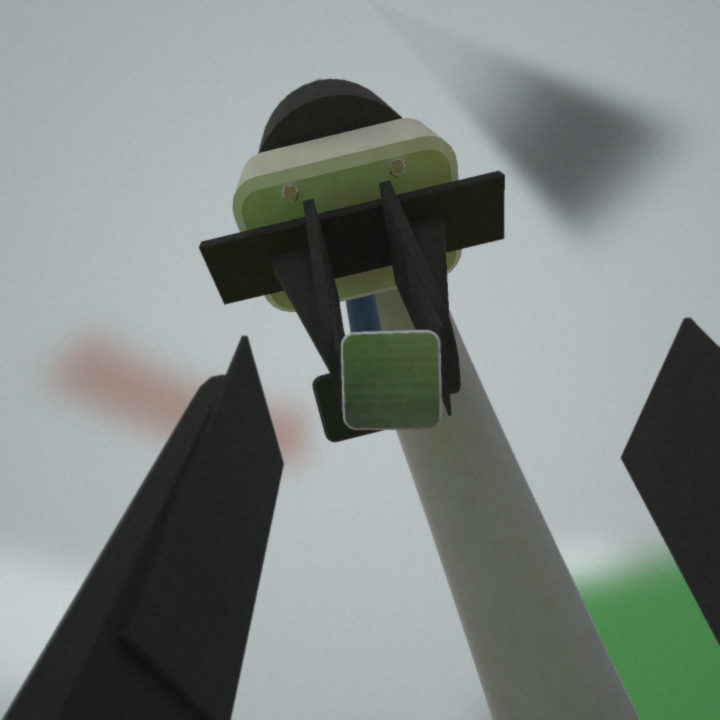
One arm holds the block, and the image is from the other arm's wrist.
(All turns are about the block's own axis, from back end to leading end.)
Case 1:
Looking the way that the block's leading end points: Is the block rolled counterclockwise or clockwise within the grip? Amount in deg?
Counterclockwise, 11 degrees
